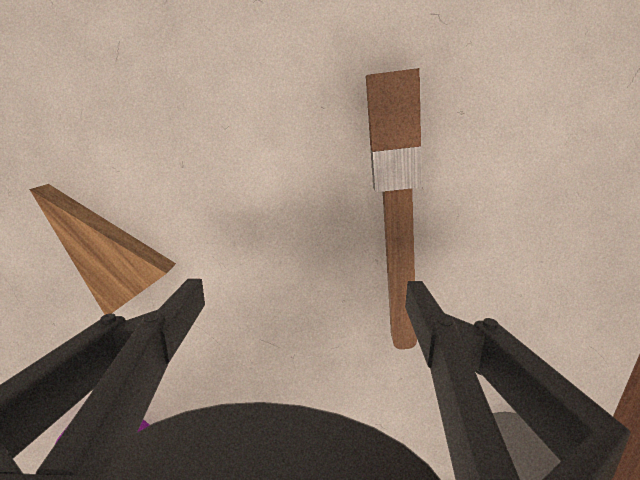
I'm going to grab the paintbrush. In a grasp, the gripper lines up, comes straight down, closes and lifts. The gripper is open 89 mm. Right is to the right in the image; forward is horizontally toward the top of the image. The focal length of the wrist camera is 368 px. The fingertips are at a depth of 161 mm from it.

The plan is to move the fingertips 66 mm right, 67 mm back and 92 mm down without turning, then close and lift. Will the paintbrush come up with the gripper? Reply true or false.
false
